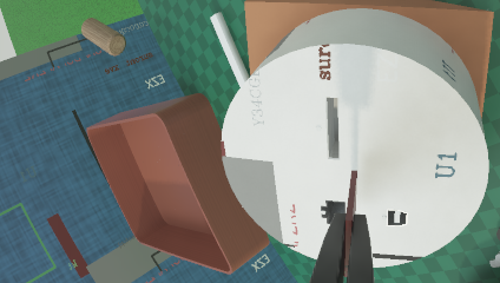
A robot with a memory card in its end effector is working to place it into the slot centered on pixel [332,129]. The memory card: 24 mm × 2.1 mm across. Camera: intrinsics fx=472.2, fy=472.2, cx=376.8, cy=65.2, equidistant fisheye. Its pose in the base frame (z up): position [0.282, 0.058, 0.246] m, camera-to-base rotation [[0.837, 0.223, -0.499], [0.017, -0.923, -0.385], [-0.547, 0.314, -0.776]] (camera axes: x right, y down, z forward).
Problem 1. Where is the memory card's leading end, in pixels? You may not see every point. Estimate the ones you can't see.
(353, 197)
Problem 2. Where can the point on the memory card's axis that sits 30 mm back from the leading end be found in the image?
(348, 246)
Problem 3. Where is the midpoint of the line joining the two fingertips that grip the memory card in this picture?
(350, 231)
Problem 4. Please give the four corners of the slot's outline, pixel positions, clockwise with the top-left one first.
(326, 97), (337, 98), (339, 158), (328, 158)
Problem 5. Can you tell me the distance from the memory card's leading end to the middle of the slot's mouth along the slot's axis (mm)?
9.2 mm
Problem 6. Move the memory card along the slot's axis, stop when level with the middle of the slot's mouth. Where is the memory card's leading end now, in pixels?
(356, 183)
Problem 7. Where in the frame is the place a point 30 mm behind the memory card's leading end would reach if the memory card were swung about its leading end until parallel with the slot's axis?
(340, 253)
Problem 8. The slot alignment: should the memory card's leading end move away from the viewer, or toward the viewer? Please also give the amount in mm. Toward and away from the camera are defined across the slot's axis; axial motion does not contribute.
Toward, 21.1 mm
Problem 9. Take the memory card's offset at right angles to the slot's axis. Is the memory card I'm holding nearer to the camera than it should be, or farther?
It's farther than it should be.
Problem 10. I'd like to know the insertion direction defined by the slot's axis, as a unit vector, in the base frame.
[-0.46, 0.00, -0.89]
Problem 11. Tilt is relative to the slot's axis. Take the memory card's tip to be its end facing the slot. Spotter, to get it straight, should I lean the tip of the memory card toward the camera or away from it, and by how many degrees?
Toward the camera, 7°
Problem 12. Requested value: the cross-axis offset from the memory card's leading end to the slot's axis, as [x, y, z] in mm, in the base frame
[-7.8, 24.0, 4.1]
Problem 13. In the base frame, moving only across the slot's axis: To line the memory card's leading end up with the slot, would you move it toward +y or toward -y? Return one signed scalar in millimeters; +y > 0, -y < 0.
24.0
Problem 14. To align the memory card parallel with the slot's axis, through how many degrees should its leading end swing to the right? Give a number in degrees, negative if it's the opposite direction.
3
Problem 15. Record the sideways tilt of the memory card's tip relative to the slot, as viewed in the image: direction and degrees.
Left, 3°
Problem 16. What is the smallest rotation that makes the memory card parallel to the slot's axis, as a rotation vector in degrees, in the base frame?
[6, -5, -3]
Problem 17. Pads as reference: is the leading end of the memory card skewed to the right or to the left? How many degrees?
0 degrees
